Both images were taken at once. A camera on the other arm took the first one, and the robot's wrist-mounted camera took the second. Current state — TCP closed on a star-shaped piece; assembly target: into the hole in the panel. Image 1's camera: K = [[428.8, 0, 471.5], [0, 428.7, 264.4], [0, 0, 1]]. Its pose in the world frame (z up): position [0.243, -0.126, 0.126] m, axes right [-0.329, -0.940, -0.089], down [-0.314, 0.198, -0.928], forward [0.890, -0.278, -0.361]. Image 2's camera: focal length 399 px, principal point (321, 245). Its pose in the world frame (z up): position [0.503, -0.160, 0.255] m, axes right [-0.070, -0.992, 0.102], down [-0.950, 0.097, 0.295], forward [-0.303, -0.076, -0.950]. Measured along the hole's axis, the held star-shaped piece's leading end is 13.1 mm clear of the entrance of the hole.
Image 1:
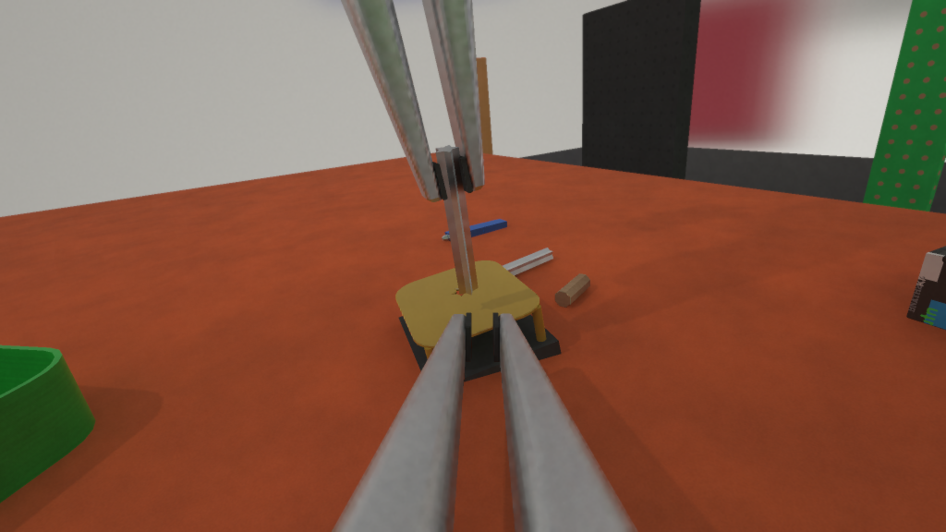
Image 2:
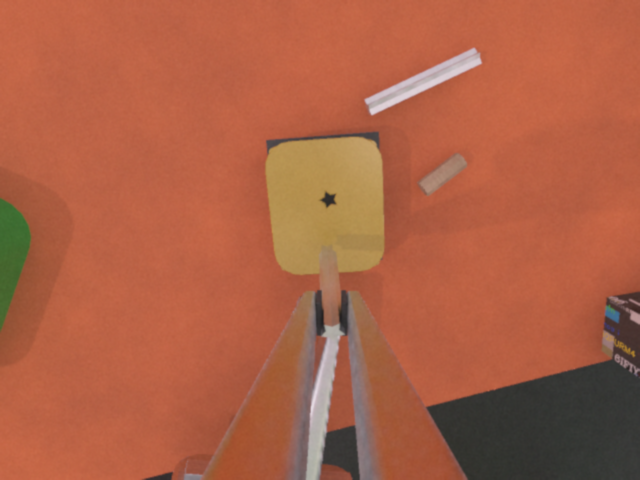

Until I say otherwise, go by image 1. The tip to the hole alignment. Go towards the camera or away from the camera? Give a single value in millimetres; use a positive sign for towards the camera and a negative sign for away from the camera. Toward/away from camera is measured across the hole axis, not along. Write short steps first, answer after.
Tip at (467, 289), hole at (461, 290)
Gap along the axis ≈ 13.1 mm
Pushed straight in, it lands at (472, 312)
Its miss has a component of 23.2 px towards the camera
Scale that way ≈ 0.86 px/mm
Offset = 23.2 / 0.86 = 27.0 mm
So: -27.0

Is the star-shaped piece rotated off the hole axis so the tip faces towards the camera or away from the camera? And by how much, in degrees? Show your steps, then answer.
Tip at (467, 289)
50 mm back along its center line: (453, 197)
If it were straight, that would be at (445, 193)
The difference has a component of 4.3 px towards the camera
At about 0.53 px/mm, that's 4.3 / 0.53 = 8.1 mm
Its back end leans asin(8.1 / 50) = 9° that way, so its tip points away from the camera
So: Away, 9°

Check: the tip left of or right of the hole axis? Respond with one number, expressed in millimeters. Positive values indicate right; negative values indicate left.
3.4

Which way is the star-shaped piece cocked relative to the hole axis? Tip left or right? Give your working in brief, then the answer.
Tip at (467, 289)
50 mm back along its center line: (453, 197)
If it were straight, that would be at (445, 193)
The difference has a component of 6.8 px right
At about 2.25 px/mm, that's 6.8 / 2.25 = 3.0 mm
Its back end leans asin(3.0 / 50) = 3° that way, so its tip points left
So: Left

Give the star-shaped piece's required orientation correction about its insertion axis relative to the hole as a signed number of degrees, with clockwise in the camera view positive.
20°

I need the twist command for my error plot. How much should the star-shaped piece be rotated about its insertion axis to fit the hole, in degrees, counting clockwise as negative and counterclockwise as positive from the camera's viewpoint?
-20°

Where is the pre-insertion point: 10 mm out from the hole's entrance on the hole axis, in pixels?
(457, 275)

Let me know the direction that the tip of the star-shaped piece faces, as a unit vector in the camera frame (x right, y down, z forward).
[0.12, 0.84, 0.53]

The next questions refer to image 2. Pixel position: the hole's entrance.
(329, 199)

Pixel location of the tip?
(327, 250)

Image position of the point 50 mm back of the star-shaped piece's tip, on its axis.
(330, 301)

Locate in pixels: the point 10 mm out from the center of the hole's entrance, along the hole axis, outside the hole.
(329, 203)

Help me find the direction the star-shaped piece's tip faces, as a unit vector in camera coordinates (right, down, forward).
[-0.02, -0.46, 0.89]

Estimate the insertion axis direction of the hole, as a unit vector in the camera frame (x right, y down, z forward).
[0.02, -0.30, 0.95]

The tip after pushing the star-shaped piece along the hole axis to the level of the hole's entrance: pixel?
(327, 244)
